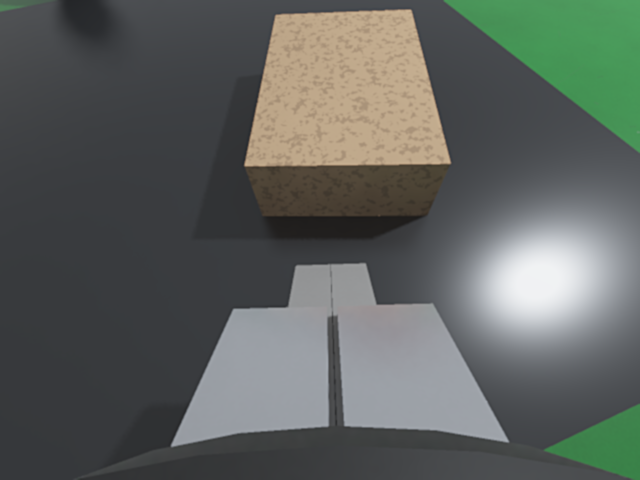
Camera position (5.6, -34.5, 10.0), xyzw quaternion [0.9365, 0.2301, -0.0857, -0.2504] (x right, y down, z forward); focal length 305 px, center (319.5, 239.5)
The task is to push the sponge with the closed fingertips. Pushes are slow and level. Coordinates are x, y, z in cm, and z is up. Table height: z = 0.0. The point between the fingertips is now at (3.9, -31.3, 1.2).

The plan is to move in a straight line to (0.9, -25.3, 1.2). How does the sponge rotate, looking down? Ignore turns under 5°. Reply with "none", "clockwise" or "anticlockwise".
none

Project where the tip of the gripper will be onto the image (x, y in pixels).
(334, 134)

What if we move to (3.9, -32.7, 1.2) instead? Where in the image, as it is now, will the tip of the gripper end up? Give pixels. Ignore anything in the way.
(309, 322)
